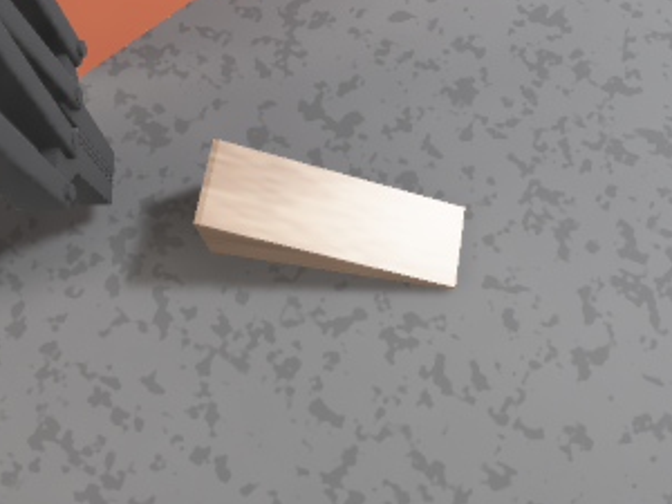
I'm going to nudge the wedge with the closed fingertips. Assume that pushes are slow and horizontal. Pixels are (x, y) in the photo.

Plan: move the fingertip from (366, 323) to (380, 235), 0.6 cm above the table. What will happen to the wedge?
It slides, and turns counterclockwise by about 30° (seen from above).

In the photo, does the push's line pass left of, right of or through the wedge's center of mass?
Right of it

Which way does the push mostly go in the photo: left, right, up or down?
up
